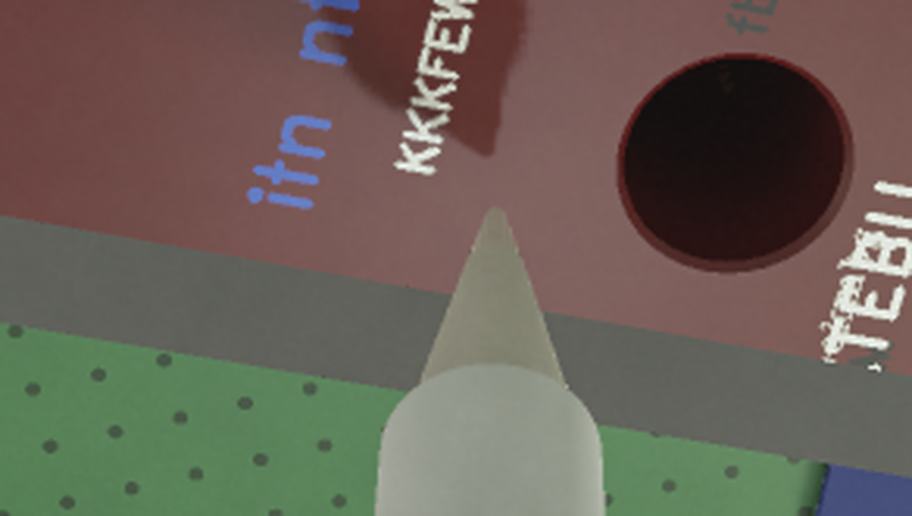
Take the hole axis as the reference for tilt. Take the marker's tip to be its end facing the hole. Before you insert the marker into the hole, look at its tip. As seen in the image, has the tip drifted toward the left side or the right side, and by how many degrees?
The right side, 6 degrees
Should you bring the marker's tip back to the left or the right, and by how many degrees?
The left, 6°
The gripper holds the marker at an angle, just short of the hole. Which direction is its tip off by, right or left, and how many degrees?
Right, 6 degrees
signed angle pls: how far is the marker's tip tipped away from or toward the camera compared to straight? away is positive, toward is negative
-5°
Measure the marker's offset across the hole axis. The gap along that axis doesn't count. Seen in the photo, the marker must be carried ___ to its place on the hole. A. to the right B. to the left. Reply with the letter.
A
